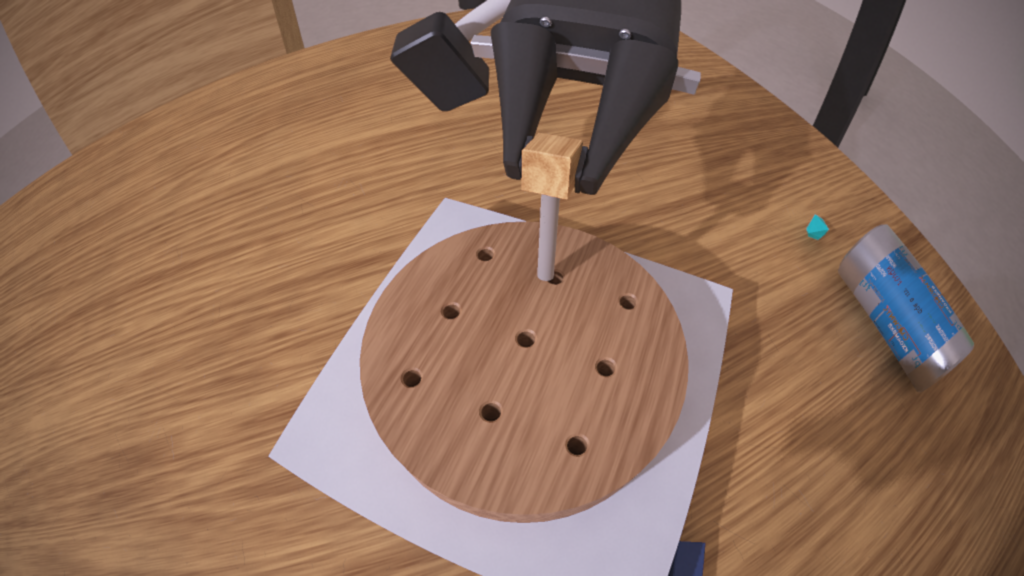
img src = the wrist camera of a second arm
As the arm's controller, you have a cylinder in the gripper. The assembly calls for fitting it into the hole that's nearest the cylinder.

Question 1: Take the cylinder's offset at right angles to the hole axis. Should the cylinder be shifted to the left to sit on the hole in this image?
No

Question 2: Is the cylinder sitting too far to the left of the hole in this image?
Yes

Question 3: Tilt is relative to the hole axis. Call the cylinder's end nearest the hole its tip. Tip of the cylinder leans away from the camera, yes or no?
No

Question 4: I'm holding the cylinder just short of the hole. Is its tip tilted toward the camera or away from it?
Toward the camera.

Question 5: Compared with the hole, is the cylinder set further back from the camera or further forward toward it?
Further forward

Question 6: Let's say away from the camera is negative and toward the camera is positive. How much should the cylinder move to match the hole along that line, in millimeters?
-2 mm

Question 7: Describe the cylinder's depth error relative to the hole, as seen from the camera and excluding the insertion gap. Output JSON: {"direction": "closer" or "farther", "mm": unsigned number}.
{"direction": "closer", "mm": 2}
